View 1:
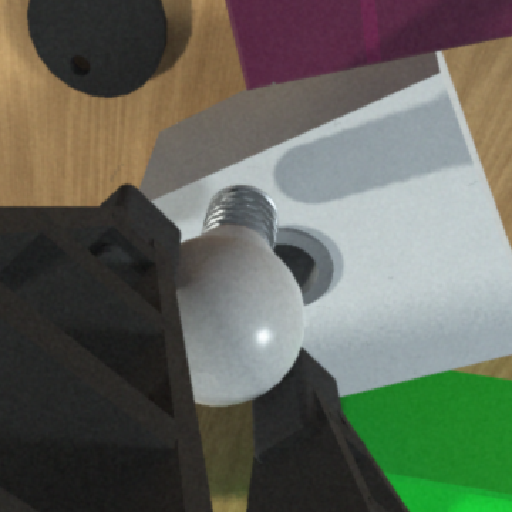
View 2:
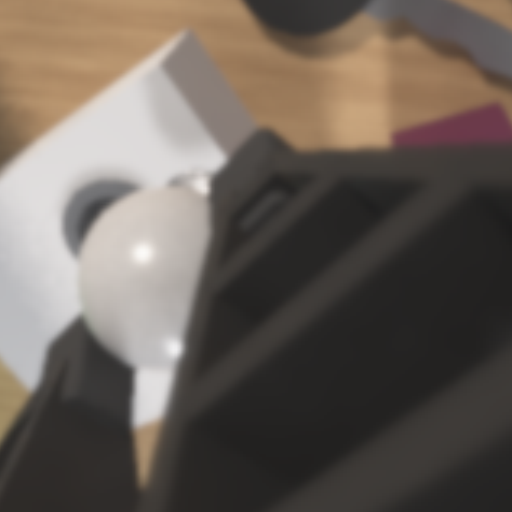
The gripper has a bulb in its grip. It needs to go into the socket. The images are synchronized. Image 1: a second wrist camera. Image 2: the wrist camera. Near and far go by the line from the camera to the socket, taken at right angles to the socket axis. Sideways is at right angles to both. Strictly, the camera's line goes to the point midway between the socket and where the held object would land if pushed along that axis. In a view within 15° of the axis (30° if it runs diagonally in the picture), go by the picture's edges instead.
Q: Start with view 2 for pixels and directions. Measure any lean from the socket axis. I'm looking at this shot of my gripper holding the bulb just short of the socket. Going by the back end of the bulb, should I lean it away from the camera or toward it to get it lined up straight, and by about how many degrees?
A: Away from the camera, 3°

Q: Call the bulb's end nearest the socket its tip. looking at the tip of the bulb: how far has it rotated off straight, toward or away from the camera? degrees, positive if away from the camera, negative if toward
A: +3°

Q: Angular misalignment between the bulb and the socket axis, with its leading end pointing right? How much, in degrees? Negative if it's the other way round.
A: -1

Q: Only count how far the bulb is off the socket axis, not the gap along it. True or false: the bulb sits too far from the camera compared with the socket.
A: False

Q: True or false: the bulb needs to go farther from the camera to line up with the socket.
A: True

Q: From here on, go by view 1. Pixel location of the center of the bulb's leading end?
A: [243, 214]

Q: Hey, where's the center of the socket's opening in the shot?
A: [281, 272]

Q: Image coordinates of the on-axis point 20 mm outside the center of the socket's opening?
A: [274, 351]

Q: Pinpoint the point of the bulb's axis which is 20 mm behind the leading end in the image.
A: [225, 291]

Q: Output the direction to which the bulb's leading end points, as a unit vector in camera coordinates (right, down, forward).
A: [0.17, -0.68, 0.72]

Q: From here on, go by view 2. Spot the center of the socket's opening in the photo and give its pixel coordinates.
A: [114, 233]

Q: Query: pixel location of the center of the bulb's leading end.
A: [197, 203]

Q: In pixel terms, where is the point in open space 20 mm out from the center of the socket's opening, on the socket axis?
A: [79, 291]

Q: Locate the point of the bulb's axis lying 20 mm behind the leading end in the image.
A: [178, 258]

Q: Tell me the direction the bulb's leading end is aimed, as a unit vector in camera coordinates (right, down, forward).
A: [0.18, -0.47, 0.86]

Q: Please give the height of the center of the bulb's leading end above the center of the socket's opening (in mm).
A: 5

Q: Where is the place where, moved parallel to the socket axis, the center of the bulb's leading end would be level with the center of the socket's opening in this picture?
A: [202, 191]

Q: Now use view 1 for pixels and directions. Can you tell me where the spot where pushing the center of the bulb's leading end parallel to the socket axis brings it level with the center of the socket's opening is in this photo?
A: [246, 197]

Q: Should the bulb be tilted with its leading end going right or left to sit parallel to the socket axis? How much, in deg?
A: 2° left

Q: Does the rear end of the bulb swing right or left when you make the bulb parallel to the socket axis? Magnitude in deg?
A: 2° right
